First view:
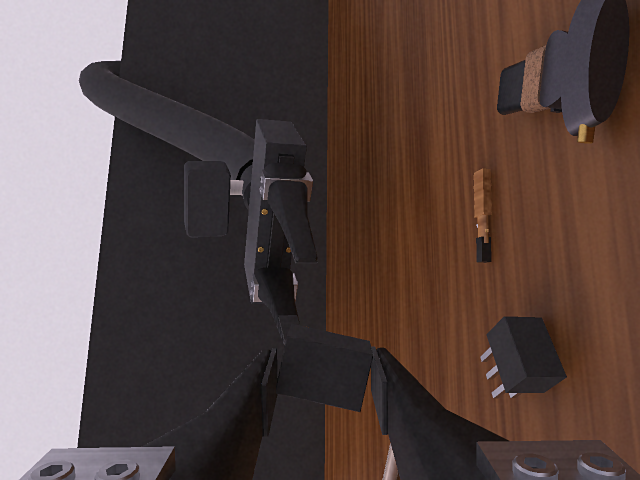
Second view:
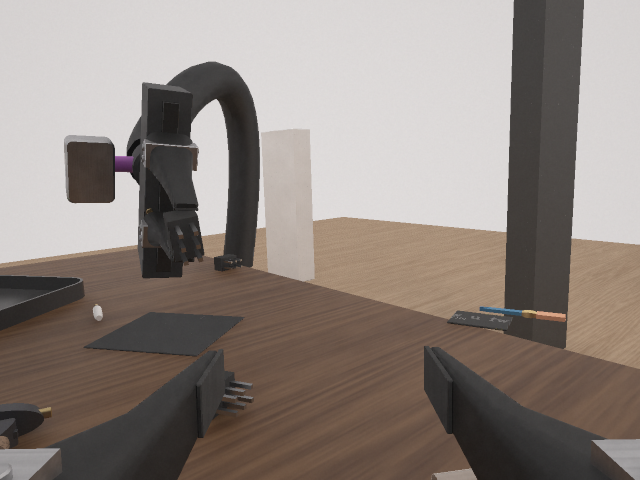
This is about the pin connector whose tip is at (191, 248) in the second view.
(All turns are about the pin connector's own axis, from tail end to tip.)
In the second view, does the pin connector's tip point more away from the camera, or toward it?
Toward

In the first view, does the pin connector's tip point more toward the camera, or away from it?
Away

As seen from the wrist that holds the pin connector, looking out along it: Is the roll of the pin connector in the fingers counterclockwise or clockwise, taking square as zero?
Clockwise

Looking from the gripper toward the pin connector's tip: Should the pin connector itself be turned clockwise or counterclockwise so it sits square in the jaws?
Counterclockwise
